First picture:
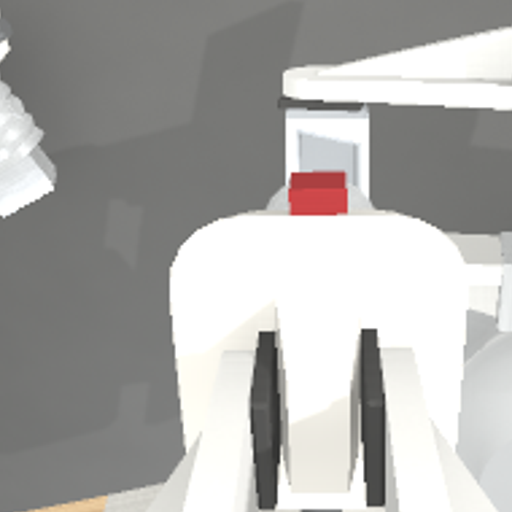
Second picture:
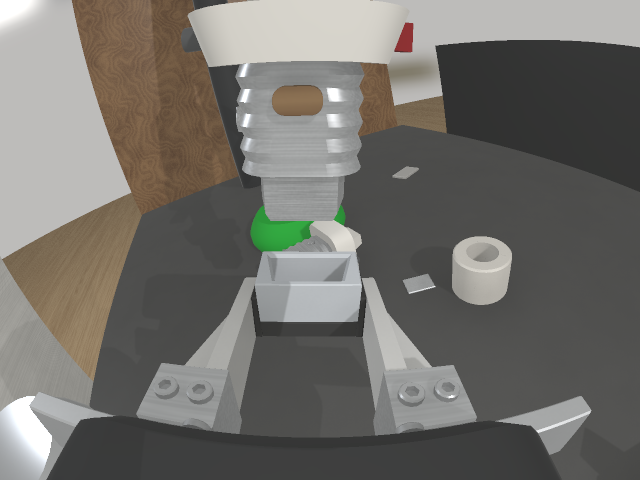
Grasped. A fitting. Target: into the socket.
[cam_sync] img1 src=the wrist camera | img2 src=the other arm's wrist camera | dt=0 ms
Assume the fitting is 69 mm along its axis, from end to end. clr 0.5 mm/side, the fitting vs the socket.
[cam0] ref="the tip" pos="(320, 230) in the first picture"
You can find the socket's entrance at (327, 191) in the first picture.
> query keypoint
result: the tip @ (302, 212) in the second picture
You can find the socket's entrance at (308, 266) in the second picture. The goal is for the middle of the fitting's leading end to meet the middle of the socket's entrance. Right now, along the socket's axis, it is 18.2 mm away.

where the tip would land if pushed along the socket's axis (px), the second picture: (303, 263)
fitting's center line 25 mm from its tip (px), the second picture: (300, 126)
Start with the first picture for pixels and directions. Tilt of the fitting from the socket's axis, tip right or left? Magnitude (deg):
0°
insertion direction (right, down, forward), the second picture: [0.00, 0.85, 0.52]
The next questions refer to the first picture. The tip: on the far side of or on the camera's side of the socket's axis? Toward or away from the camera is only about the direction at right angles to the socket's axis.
far side
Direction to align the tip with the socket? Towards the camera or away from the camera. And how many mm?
1.7 mm towards
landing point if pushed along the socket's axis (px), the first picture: (320, 199)
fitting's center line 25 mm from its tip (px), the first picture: (320, 285)
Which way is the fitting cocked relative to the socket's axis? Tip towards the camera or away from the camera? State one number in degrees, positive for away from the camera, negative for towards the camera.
0
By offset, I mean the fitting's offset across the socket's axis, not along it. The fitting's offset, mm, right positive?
-1.5 mm
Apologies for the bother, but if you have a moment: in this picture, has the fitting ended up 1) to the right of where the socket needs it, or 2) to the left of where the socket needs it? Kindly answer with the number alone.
2
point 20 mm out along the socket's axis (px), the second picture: (307, 209)
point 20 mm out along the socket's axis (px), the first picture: (328, 225)
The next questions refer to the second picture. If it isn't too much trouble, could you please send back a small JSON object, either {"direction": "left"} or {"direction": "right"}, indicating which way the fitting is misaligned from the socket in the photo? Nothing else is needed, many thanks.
{"direction": "left"}
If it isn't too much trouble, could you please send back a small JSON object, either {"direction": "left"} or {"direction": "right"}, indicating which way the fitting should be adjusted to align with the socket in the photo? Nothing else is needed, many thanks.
{"direction": "right"}
